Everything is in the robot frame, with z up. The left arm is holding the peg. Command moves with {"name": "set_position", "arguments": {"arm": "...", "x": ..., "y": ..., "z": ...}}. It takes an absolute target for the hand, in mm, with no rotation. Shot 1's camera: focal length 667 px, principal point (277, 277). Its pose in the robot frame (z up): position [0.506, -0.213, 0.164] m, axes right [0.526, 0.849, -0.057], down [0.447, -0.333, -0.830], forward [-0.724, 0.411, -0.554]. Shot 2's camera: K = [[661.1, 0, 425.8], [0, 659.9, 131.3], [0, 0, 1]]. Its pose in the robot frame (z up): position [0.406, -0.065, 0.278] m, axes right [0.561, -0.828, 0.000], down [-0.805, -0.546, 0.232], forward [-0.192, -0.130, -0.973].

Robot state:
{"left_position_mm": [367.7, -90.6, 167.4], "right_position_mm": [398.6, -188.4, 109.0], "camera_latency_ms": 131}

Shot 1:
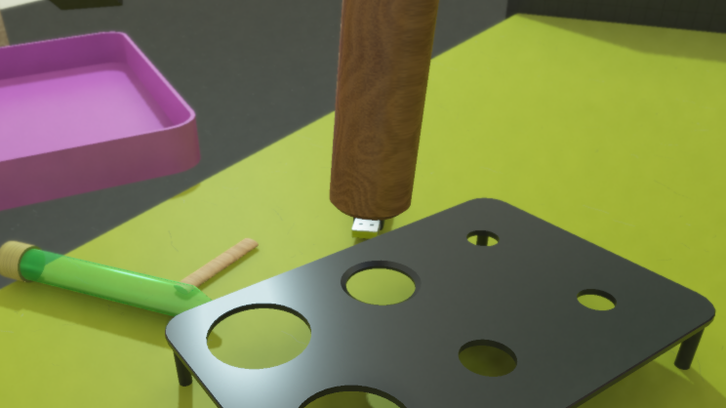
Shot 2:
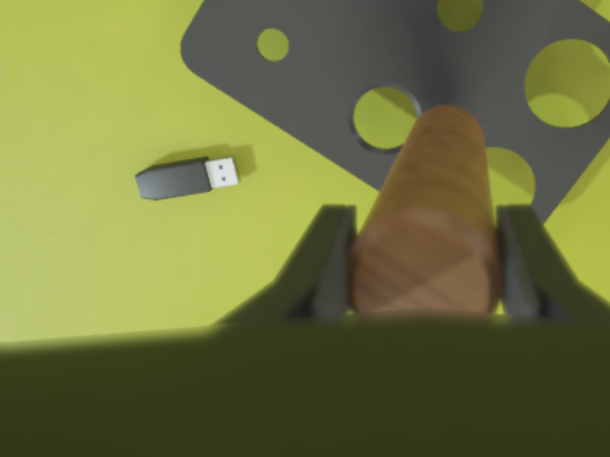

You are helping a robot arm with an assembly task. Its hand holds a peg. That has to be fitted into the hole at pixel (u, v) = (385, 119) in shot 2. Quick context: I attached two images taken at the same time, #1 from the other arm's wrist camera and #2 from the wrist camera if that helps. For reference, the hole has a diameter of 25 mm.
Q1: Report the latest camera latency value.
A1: 131 ms

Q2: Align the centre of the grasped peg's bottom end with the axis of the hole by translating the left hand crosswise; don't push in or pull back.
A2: {"name": "set_position", "arguments": {"arm": "left", "x": 353.2, "y": -72.9, "z": 167.4}}

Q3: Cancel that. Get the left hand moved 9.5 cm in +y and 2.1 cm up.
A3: {"name": "set_position", "arguments": {"arm": "left", "x": 367.7, "y": 4.4, "z": 188.4}}
